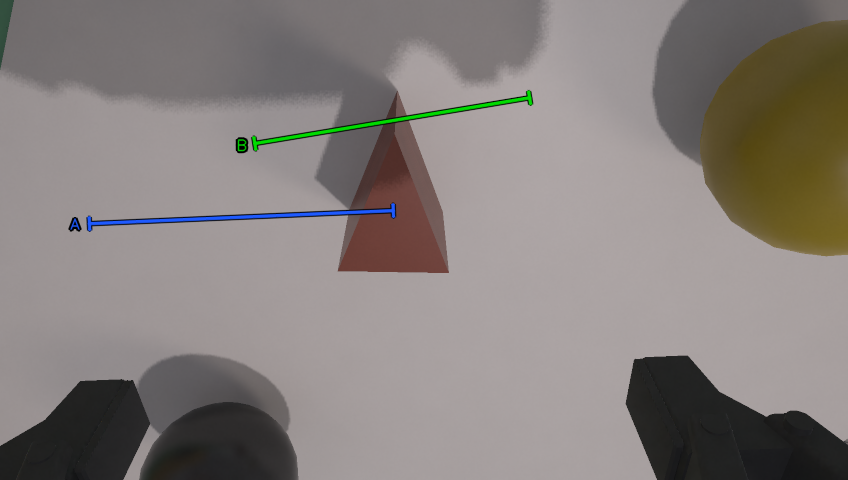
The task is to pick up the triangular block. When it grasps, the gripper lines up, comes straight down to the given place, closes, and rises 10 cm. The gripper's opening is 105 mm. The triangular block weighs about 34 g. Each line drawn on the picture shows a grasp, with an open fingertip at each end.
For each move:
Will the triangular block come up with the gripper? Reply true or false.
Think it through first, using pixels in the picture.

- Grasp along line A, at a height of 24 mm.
Open fingertips: (89, 223) and (393, 210)
Way in: a finger hits the triangular block at (392, 219).
Answer: false
